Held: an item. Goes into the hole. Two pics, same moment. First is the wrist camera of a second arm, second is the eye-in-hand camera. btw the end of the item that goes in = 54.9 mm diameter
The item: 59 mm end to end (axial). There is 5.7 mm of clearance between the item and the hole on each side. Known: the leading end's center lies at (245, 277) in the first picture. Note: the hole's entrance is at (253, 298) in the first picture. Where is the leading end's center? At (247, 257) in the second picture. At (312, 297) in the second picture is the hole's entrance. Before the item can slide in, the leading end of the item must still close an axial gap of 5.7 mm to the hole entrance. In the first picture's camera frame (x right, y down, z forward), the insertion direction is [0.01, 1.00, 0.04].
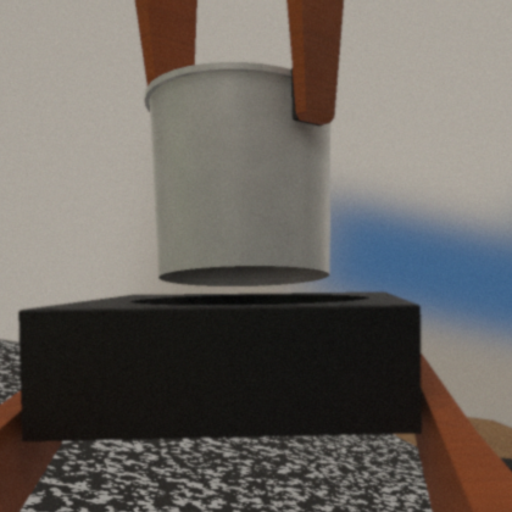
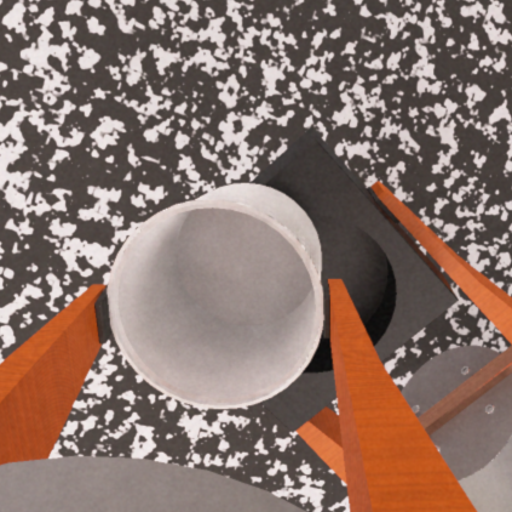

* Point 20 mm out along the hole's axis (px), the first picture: (251, 227)
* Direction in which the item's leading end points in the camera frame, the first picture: [0.04, 1.00, -0.09]
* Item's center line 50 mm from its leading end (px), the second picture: (220, 299)
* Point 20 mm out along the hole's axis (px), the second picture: (314, 318)
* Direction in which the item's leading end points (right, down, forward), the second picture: [0.05, -0.24, 0.97]
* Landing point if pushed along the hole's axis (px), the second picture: (248, 252)
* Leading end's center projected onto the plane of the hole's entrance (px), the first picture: (246, 294)

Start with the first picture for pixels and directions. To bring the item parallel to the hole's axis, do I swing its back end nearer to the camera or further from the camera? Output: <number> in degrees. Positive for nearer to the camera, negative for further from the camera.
+8

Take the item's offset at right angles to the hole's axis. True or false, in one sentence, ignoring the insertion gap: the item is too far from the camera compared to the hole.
True, it is too far from the camera.

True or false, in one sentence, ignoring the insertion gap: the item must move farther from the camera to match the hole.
False, it must not move farther from the camera.

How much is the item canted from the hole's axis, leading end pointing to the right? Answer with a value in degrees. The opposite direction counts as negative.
0
